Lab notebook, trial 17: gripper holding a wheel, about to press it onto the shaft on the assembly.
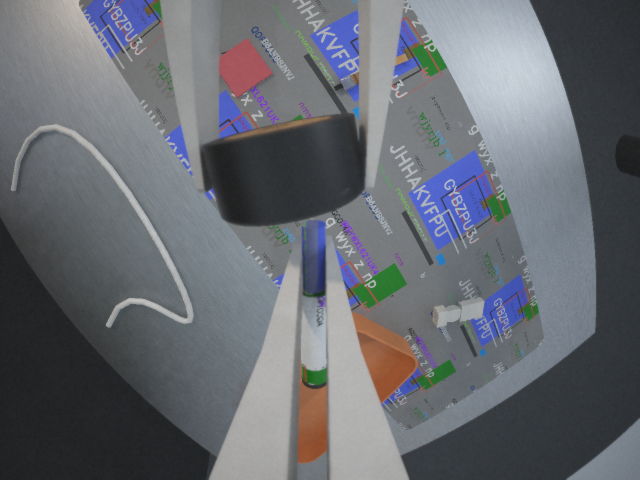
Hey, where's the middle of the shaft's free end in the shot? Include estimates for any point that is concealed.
(313, 224)
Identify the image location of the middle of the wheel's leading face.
(292, 198)
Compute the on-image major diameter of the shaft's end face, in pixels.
24 px
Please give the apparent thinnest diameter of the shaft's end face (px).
9 px
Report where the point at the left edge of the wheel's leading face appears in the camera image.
(223, 212)
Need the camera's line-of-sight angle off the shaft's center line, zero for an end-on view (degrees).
69 degrees
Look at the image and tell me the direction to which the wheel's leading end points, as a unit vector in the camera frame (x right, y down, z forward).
[0.17, 0.90, 0.40]
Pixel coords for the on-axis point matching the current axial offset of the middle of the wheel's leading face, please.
(313, 181)
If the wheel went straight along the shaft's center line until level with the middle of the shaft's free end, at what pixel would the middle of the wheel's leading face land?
(293, 248)
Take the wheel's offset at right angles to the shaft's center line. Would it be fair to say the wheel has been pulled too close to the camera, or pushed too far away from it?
pulled
